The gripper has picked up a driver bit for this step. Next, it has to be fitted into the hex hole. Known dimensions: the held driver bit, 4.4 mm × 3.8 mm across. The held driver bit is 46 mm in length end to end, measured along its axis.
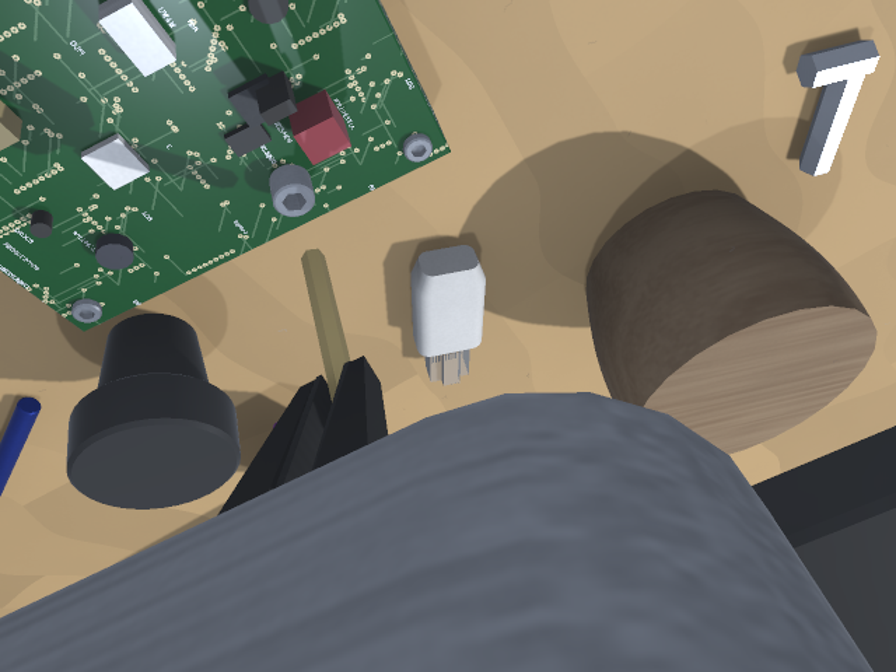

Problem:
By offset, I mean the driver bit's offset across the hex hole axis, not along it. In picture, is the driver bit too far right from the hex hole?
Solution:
Yes
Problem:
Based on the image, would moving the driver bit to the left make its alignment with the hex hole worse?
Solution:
No
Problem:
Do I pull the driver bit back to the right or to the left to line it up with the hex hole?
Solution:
left
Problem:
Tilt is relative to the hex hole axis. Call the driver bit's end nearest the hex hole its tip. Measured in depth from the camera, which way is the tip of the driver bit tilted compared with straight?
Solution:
Away from the camera
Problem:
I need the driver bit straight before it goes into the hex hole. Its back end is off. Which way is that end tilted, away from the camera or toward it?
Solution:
Toward the camera.
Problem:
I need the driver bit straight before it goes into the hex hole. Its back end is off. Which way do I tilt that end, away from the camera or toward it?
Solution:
Away from the camera.
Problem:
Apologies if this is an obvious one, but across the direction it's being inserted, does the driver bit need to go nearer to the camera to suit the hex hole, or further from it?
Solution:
nearer
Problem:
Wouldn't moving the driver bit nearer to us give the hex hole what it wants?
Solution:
Yes
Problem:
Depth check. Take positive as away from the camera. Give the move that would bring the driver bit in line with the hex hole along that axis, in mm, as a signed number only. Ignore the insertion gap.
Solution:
-4
